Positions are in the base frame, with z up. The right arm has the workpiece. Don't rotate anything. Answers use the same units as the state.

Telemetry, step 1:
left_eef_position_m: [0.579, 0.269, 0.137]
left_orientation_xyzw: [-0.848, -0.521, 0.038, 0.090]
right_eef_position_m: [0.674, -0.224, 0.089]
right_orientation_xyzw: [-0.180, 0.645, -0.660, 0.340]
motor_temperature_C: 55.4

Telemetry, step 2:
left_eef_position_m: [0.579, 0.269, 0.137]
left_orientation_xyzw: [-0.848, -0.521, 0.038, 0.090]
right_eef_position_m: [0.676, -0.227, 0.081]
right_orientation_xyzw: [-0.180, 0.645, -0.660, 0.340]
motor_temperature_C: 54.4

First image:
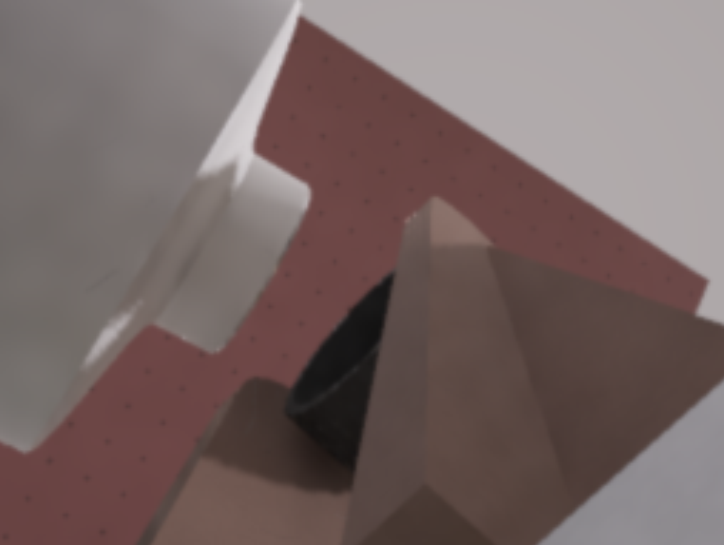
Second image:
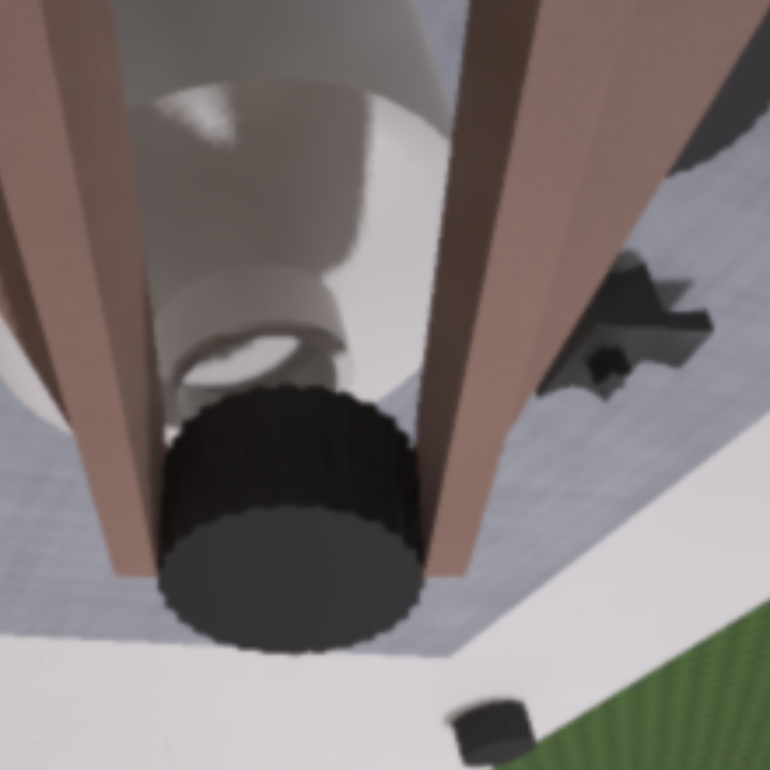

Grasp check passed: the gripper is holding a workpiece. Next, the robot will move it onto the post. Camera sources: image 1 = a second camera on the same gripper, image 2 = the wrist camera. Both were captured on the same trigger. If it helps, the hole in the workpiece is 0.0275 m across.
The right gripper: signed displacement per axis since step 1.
[0.002, -0.003, -0.008]
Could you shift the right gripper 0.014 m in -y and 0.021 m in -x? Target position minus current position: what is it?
[-0.021, -0.014, 0.000]
